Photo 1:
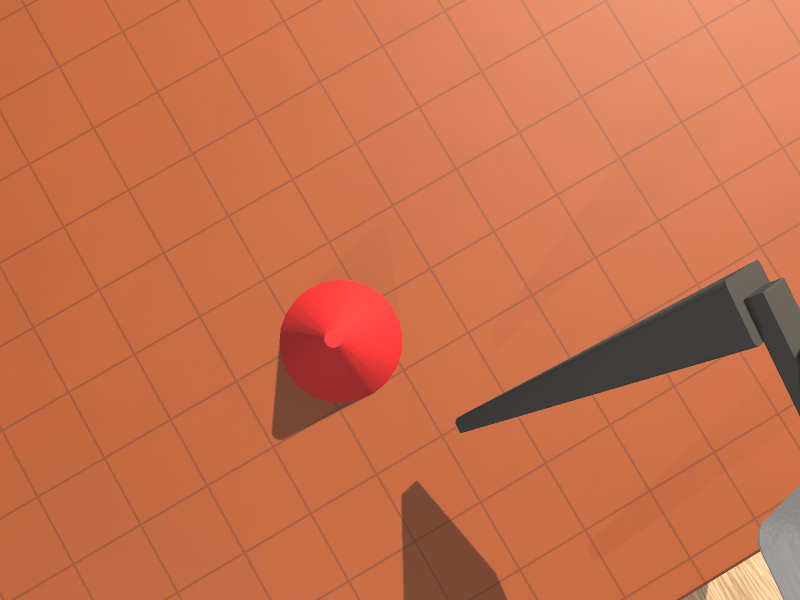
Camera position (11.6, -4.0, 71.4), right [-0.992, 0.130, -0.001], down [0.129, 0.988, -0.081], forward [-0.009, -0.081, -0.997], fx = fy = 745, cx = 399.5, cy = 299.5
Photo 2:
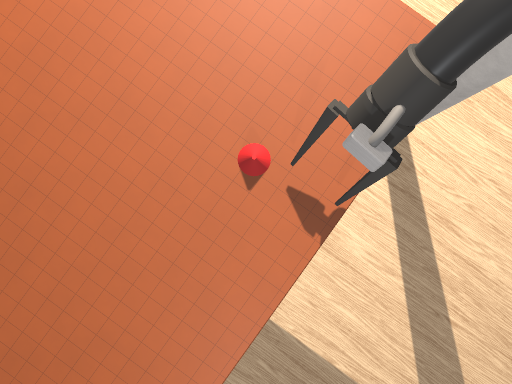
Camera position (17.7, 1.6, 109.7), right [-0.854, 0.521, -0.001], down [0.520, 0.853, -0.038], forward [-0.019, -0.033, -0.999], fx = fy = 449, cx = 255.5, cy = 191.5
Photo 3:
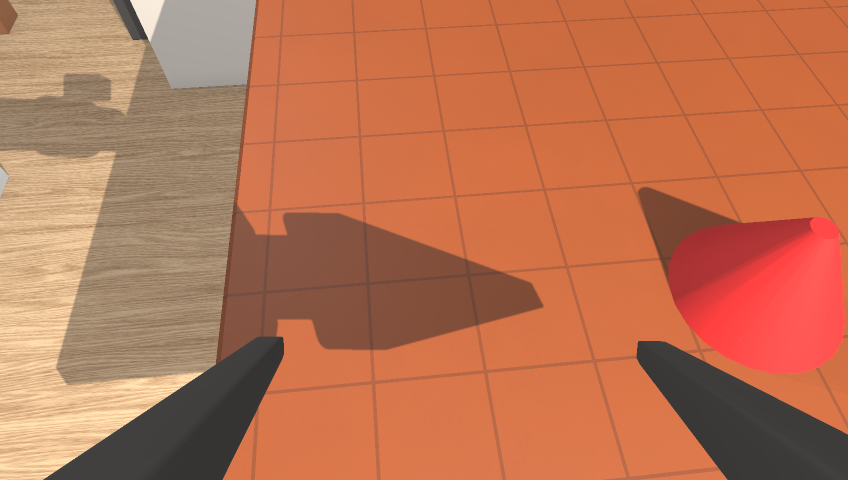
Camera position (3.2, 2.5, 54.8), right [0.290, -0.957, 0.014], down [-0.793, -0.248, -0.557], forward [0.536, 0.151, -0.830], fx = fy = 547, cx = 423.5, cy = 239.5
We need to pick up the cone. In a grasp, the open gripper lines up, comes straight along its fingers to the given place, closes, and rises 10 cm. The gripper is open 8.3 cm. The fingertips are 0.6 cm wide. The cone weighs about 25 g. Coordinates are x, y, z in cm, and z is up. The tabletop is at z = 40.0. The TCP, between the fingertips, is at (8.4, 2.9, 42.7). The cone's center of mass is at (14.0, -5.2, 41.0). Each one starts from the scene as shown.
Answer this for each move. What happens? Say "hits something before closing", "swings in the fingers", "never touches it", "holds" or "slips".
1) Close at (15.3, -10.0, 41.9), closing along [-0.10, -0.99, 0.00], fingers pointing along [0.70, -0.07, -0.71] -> hits something before closing
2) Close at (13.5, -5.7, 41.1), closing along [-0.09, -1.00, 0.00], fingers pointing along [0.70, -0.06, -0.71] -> slips
